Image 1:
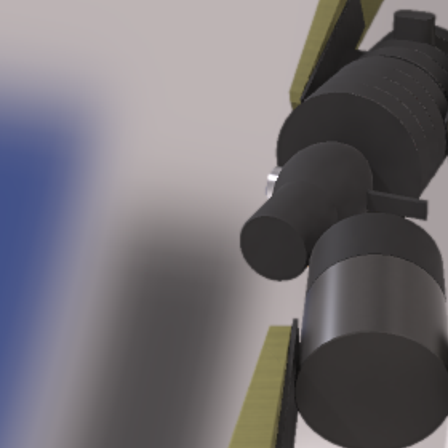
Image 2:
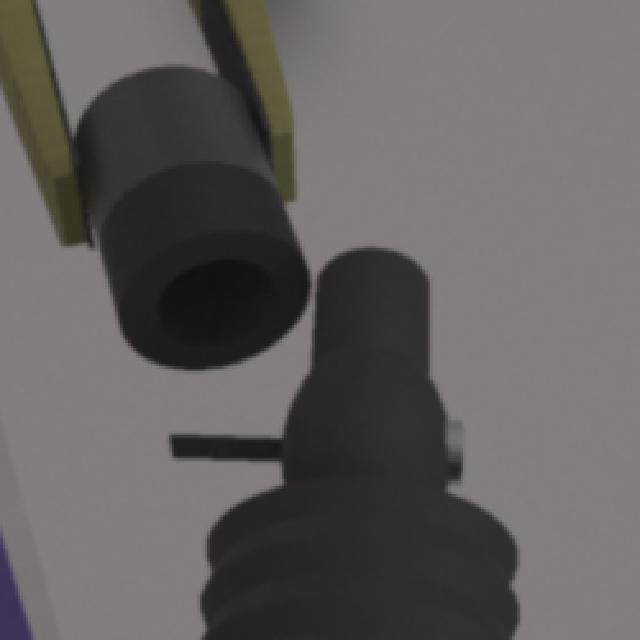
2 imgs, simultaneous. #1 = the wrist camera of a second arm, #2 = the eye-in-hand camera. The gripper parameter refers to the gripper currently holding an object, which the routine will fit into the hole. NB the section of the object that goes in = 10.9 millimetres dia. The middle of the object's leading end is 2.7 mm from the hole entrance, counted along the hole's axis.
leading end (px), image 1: [272, 249]
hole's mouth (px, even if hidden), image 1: [376, 269]
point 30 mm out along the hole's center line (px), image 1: [378, 163]
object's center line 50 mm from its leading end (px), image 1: [384, 123]
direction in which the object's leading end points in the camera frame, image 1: [-0.32, 0.34, -0.88]
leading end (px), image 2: [373, 282]
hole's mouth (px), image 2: [216, 303]
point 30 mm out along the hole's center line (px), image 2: [298, 557]
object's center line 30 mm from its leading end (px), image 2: [362, 560]
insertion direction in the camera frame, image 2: [-0.29, -0.73, 0.61]
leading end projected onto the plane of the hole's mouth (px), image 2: [365, 263]
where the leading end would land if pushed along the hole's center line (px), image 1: [270, 260]
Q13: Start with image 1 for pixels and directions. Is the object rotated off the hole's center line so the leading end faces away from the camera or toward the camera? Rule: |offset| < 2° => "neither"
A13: toward
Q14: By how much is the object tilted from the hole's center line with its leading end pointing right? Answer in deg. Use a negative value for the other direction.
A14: -19
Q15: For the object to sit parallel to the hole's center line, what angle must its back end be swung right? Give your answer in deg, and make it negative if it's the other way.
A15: -19
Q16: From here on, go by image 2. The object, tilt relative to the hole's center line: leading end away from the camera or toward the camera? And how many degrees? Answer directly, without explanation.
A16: toward, 1°
